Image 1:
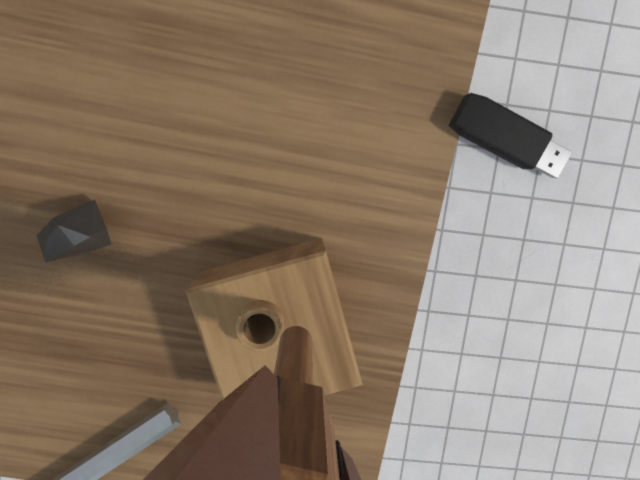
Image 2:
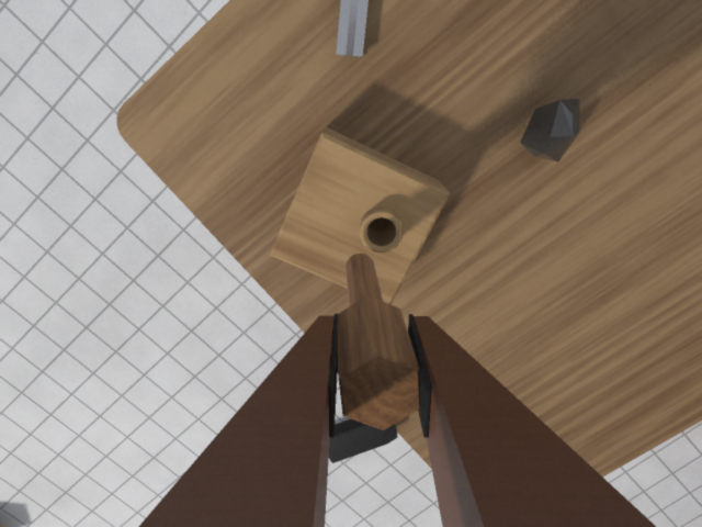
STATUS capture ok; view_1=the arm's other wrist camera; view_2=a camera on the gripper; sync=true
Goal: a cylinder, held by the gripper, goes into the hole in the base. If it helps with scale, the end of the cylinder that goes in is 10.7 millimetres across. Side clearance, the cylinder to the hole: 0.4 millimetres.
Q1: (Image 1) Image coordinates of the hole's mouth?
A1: [259, 330]
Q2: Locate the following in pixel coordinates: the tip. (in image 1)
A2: [296, 340]
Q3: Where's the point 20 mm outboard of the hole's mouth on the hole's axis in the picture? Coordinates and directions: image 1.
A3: [253, 353]
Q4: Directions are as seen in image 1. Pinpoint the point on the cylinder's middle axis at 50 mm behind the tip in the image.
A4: [290, 418]
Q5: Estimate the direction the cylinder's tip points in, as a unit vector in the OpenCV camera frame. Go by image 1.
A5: [-0.03, -0.13, 0.99]
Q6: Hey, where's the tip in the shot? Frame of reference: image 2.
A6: [359, 265]
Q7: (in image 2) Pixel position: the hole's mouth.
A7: [381, 232]
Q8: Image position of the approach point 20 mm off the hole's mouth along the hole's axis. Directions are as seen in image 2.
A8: [384, 248]
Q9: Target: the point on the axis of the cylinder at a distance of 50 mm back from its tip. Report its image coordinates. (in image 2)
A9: [369, 328]
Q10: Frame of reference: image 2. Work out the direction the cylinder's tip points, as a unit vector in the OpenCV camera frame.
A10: [-0.04, -0.34, 0.94]
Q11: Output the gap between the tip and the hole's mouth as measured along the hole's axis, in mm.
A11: 10 mm
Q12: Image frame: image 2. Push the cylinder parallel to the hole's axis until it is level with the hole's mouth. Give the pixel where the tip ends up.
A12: [359, 257]
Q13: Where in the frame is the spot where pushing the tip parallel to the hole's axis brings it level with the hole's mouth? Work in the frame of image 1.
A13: [296, 329]
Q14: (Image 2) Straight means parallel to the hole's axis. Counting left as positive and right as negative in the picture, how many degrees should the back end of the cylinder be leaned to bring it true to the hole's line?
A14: 2.3°
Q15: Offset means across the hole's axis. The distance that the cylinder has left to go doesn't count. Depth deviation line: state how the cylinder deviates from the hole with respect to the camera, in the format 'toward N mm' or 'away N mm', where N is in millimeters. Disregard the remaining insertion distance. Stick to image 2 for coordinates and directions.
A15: away 9 mm
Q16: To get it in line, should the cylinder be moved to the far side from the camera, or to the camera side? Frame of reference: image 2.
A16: To the camera side, 9 mm.
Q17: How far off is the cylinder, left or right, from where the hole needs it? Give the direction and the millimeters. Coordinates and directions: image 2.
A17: 10 mm left
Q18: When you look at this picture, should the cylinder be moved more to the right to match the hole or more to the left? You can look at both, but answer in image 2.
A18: right
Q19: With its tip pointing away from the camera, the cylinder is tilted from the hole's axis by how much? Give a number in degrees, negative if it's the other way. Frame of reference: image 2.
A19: -1.0
